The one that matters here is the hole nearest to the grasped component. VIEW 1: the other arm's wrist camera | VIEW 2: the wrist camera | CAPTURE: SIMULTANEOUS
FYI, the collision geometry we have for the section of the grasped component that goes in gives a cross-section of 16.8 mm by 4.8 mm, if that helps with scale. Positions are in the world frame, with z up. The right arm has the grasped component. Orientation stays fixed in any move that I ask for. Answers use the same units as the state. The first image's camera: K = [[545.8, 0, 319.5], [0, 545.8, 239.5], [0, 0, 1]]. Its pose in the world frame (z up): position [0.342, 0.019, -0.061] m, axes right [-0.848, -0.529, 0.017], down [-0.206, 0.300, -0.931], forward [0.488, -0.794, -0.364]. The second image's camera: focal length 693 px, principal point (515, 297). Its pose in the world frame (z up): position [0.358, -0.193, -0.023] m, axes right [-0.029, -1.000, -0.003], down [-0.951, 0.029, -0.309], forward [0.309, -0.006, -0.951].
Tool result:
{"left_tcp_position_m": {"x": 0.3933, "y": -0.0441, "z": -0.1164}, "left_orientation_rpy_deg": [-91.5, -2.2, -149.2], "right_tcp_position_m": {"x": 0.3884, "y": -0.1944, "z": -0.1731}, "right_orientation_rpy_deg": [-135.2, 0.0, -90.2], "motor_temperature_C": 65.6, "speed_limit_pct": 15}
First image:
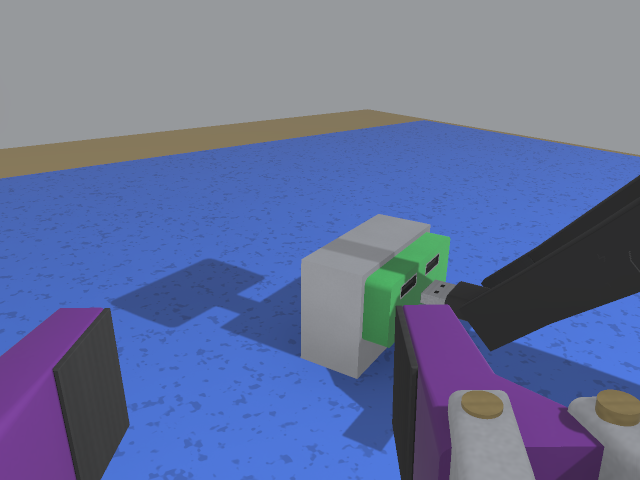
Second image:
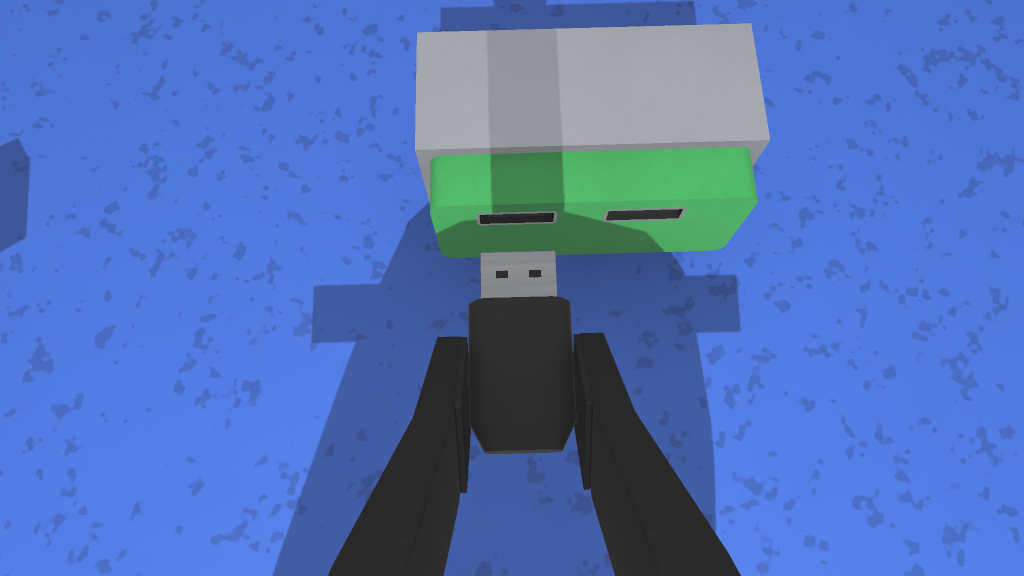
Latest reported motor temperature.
65.6 C
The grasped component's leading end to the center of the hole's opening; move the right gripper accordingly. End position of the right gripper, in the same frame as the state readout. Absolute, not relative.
{"x": 0.3976, "y": -0.1945, "z": -0.1731}
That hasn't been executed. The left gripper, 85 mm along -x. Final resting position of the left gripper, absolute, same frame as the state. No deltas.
{"x": 0.3083, "y": -0.0441, "z": -0.1164}
